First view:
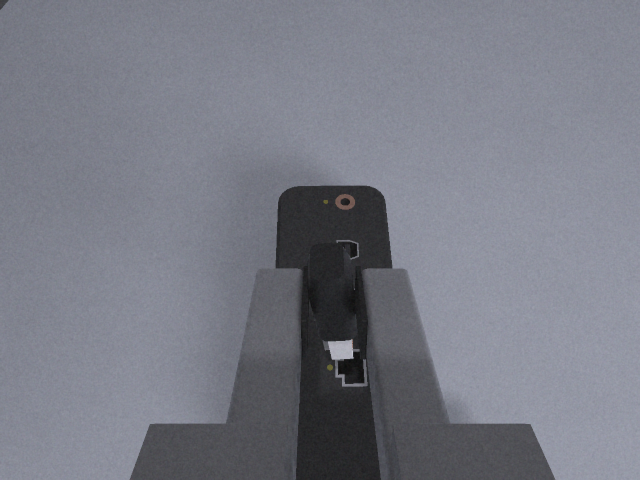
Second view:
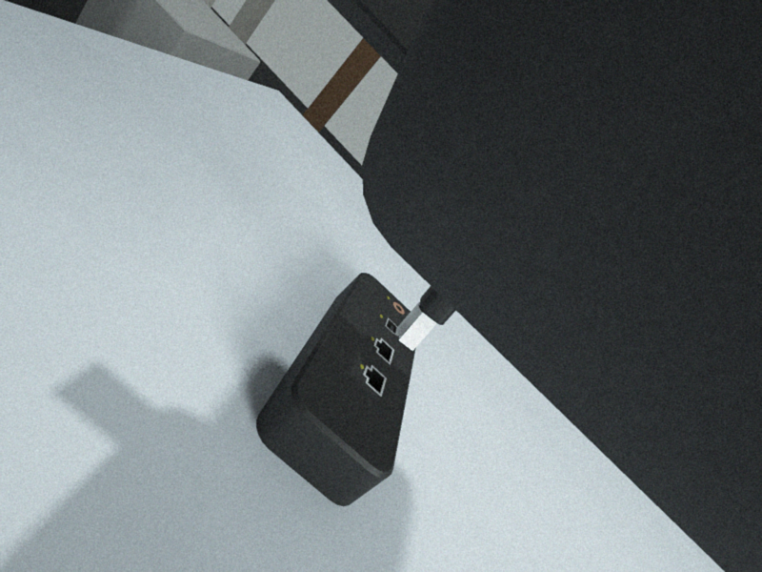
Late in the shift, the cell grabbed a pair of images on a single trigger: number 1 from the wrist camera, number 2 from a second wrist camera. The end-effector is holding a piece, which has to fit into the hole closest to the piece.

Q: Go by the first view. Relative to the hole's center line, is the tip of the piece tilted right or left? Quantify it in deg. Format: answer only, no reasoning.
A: 7° right
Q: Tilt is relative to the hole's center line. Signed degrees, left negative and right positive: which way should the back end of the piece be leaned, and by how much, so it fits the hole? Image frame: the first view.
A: +7°
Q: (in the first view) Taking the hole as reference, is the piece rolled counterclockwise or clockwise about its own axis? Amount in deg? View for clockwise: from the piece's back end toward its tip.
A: 1° clockwise
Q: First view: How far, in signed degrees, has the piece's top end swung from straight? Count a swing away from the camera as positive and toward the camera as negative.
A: +3°
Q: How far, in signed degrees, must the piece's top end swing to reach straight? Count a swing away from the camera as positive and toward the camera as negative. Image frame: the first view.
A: -3°
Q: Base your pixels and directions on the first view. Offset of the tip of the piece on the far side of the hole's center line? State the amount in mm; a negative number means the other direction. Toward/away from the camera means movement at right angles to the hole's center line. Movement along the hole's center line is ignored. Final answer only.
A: -1.4
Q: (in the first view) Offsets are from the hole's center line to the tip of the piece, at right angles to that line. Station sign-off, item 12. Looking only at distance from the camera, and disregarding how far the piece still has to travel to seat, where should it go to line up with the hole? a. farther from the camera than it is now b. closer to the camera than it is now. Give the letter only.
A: a
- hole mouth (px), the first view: (353, 367)
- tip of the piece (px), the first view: (342, 342)
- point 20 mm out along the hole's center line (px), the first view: (357, 344)
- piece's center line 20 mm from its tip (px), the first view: (336, 310)
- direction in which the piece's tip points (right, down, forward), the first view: [0.12, 0.61, 0.78]
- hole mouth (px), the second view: (376, 380)
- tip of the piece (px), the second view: (406, 339)
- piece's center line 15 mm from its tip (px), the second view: (430, 311)
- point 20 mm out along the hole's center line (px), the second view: (410, 351)
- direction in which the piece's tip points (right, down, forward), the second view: [-0.59, 0.74, 0.32]
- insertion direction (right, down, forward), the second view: [-0.67, 0.64, 0.36]
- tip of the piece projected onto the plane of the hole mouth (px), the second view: (367, 373)
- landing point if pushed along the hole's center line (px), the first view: (340, 369)
